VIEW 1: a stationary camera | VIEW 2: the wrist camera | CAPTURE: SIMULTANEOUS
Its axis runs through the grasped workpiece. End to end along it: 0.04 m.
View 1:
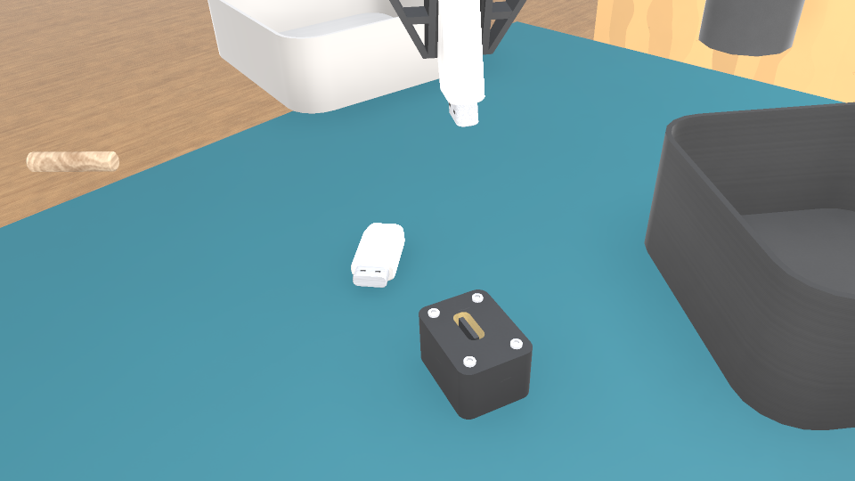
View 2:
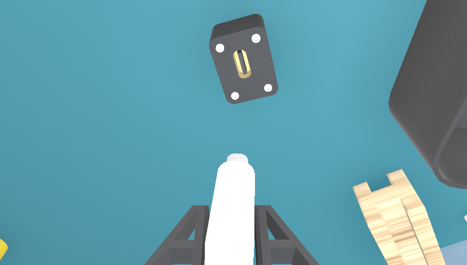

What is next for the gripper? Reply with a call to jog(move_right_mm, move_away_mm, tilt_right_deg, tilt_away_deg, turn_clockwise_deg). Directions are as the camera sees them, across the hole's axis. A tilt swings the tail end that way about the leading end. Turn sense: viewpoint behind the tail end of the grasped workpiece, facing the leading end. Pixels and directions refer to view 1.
jog(1.8, 0.9, 4, -5, -16)
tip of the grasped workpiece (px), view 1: (463, 117)
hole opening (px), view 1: (468, 325)
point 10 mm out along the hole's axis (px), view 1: (468, 305)
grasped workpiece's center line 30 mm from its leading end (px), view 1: (456, 14)
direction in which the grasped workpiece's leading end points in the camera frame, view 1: [0.09, 0.86, 0.50]
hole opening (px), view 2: (242, 64)
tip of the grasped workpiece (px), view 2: (237, 173)
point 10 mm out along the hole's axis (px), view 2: (242, 72)
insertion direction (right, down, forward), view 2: [0.02, -0.57, 0.82]
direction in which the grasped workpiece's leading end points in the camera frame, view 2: [0.06, -0.49, 0.87]
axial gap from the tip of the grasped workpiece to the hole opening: 85.1 mm
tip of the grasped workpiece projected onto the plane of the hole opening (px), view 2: (238, 65)
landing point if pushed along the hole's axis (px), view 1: (463, 327)
